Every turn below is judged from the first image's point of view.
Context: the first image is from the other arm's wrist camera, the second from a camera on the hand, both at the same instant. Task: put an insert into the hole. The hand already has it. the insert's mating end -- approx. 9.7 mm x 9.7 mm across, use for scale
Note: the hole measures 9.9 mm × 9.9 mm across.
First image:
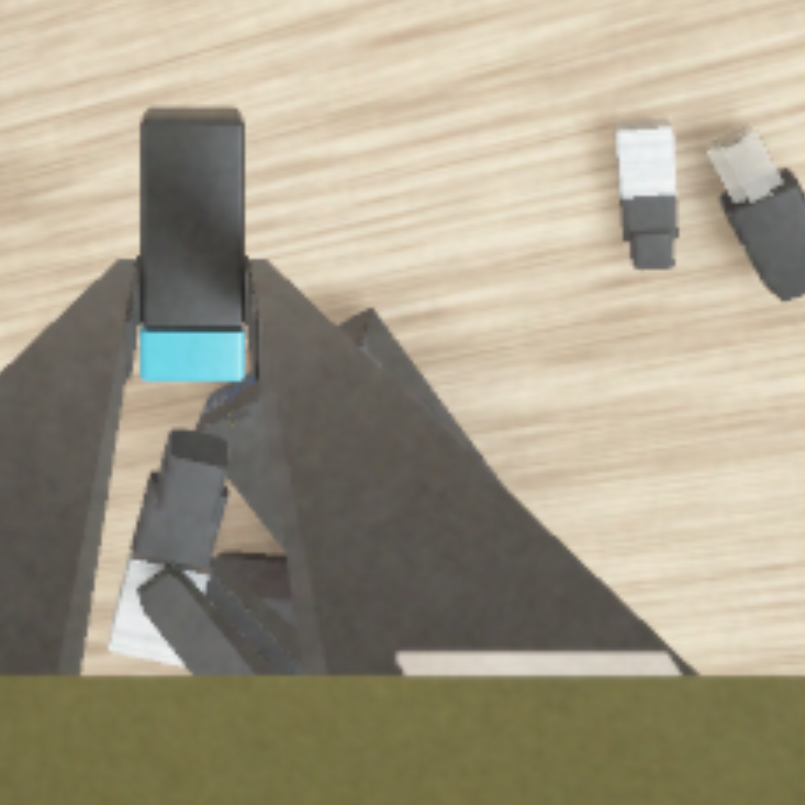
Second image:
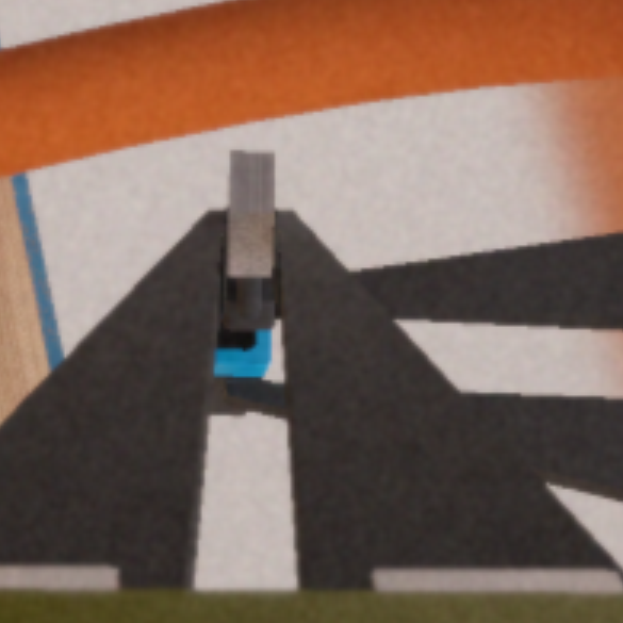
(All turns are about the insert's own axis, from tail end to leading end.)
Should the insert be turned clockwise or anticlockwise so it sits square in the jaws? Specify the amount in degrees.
0°
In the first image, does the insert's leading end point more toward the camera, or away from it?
Toward
